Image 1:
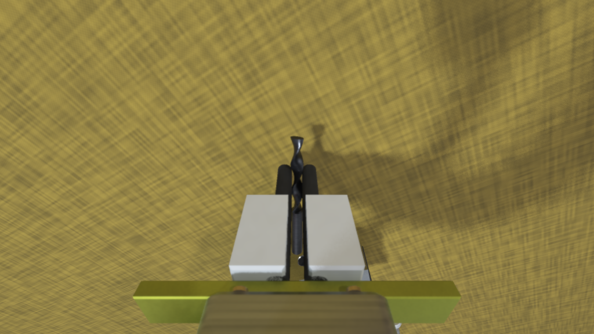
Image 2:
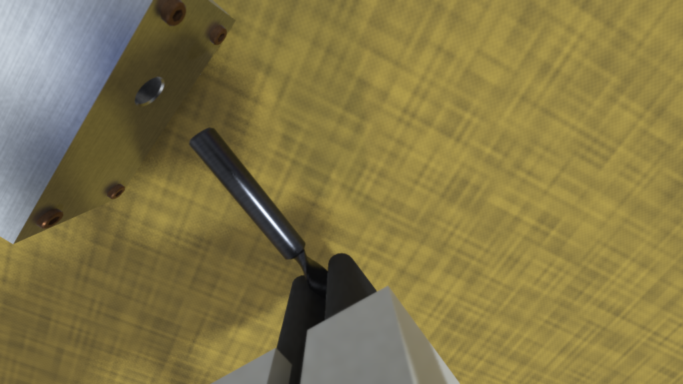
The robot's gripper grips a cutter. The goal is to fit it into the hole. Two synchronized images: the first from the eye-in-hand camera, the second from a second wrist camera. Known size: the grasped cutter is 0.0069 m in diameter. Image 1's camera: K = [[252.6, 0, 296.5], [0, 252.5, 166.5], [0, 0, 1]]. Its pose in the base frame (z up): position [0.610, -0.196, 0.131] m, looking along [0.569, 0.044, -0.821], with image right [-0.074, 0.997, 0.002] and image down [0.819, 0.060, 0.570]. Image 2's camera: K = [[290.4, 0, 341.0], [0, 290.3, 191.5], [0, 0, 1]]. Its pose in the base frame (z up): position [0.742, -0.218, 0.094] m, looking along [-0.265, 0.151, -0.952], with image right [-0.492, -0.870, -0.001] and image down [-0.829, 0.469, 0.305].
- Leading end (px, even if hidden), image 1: [296, 251]
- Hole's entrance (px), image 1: [303, 260]
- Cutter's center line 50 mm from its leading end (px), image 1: [296, 193]
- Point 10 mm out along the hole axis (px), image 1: [299, 252]
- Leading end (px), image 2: [200, 134]
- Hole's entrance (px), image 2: [150, 92]
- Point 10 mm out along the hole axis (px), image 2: [187, 120]
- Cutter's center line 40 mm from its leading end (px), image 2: [301, 257]
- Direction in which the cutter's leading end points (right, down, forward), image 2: [-0.56, -0.79, -0.27]
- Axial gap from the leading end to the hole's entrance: 14.9 mm
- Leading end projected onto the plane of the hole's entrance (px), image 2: [143, 90]
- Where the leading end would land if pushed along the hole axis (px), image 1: [302, 264]
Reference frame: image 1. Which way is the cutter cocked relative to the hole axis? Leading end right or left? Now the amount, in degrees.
Left, 15.0°
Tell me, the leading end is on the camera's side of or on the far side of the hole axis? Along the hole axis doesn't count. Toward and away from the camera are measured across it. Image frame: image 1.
Camera's side
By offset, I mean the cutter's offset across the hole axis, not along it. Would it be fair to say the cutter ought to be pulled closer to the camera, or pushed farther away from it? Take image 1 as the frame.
pushed
